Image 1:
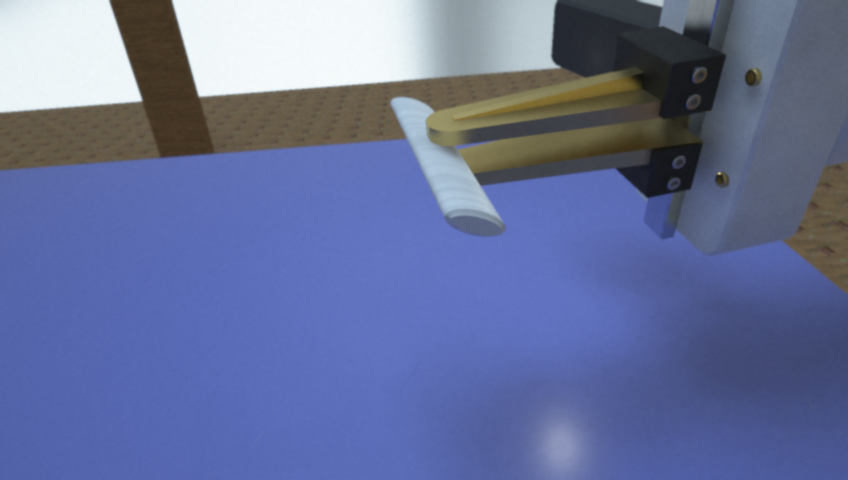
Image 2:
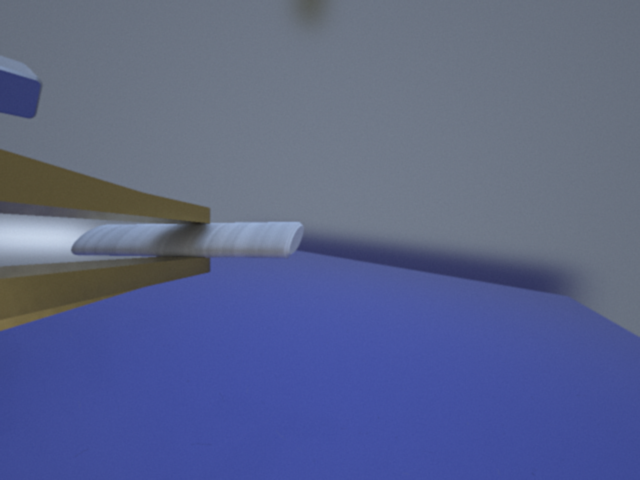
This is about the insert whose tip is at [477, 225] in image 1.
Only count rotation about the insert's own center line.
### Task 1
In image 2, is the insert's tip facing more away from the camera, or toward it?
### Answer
away
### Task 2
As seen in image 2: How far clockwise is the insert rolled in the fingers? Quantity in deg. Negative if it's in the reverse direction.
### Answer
-30
